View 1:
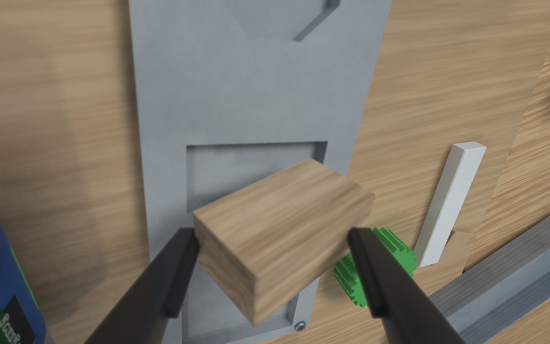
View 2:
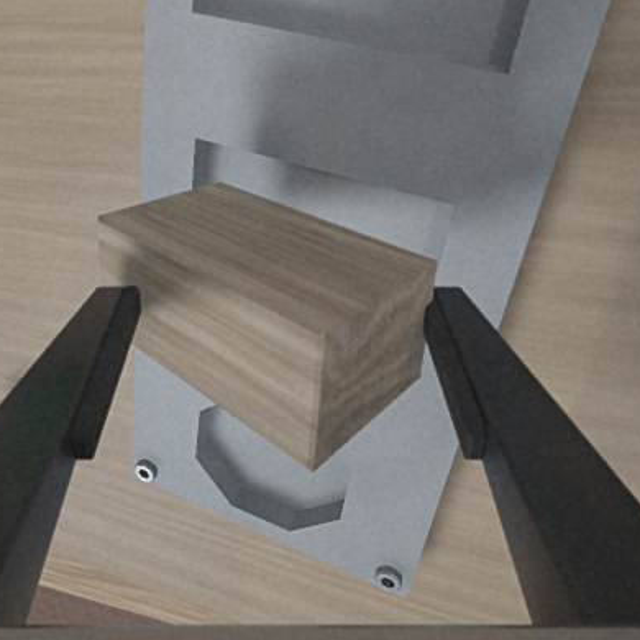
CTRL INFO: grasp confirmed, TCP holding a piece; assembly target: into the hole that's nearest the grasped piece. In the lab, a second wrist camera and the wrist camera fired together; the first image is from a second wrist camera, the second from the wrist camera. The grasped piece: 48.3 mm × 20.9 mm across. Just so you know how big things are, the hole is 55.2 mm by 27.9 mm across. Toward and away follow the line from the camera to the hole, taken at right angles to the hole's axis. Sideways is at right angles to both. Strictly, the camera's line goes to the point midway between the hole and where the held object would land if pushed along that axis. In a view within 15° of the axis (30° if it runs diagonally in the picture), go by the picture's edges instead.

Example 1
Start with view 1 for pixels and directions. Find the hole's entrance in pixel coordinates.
(259, 176)
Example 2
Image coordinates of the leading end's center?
(257, 205)
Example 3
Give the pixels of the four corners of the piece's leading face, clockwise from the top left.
(193, 211), (307, 158), (302, 200), (199, 259)
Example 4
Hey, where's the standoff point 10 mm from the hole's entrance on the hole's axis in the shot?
(268, 189)
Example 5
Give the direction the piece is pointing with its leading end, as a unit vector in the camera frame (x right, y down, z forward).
[-0.67, -0.44, 0.60]
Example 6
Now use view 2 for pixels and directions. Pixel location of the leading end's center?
(311, 268)
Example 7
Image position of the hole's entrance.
(307, 229)
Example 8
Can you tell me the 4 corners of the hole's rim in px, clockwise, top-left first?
(195, 137), (455, 205), (422, 324), (187, 249)
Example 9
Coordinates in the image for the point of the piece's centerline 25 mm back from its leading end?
(208, 318)
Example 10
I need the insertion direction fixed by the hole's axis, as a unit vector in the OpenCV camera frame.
[0.35, -0.35, 0.87]
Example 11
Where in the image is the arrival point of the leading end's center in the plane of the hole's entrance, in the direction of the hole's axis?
(335, 230)
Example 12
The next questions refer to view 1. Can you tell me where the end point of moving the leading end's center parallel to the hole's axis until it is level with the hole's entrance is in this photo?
(244, 181)
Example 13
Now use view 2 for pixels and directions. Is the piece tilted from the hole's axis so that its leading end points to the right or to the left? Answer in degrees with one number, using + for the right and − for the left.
+21
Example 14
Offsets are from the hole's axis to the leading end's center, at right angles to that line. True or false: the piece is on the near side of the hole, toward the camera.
True
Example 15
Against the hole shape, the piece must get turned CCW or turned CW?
CW
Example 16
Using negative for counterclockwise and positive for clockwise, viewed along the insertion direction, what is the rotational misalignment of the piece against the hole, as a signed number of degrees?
-7°
